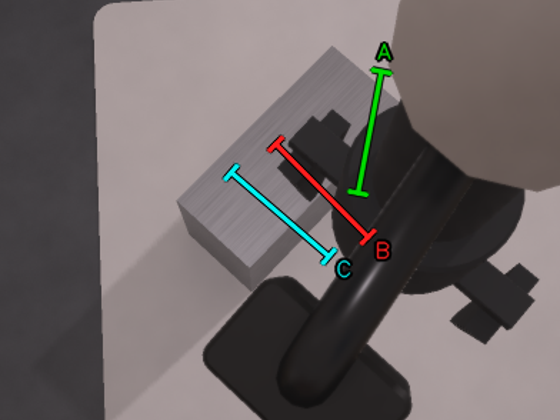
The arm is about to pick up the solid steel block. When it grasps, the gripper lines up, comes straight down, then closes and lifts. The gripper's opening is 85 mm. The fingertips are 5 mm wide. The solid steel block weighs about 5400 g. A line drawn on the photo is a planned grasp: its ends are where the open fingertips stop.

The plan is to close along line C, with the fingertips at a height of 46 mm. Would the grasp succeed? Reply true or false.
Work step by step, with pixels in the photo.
Open fingertips: (231, 172) and (328, 256)
Way in: a finger hits the solid steel block at (226, 156).
Answer: false
